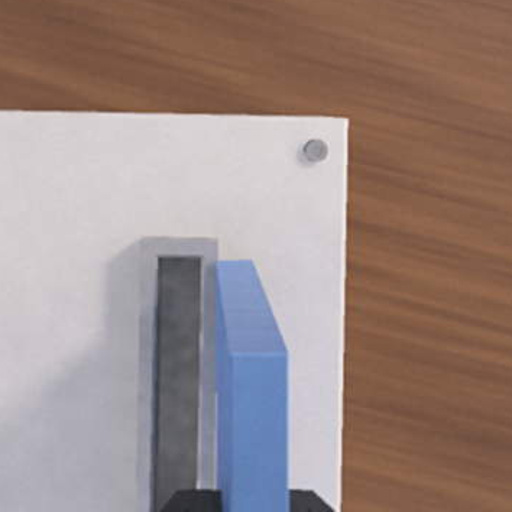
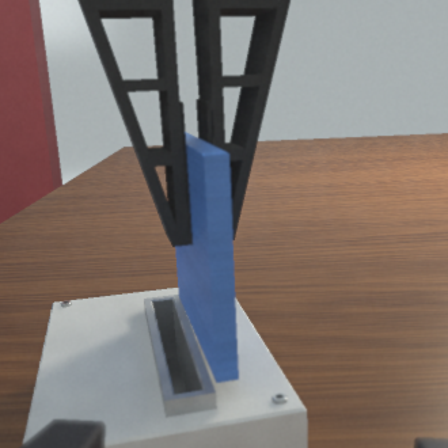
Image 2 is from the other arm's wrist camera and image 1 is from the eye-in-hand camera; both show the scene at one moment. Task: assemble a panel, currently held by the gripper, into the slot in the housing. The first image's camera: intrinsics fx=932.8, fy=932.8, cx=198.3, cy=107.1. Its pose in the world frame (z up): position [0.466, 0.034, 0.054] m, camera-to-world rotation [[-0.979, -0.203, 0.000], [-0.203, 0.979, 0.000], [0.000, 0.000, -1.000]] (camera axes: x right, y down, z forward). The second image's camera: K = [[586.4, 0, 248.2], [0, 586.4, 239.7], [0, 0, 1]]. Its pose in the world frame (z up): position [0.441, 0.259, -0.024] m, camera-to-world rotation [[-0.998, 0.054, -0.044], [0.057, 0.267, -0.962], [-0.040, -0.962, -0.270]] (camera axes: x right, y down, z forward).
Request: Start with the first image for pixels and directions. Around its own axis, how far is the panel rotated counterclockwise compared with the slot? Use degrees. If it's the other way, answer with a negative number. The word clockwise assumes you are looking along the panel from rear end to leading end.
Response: 1
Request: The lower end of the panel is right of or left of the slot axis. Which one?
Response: right
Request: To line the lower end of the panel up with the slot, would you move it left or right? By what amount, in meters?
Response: 0.010 m left
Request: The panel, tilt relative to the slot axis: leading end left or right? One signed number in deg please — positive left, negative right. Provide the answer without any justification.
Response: 0
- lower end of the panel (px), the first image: (234,459)
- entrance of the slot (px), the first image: (175,461)
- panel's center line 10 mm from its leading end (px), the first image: (237,484)
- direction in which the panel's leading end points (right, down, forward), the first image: [-0.01, 0.00, 1.00]
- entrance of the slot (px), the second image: (173,337)
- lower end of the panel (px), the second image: (204,331)
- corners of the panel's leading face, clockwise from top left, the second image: (178,296), (195,294), (239,380), (216,383)
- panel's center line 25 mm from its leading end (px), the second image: (199,254)
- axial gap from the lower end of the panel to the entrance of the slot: 0.000 m
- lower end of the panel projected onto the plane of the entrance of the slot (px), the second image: (204,332)
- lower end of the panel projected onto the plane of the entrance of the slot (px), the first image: (234,459)
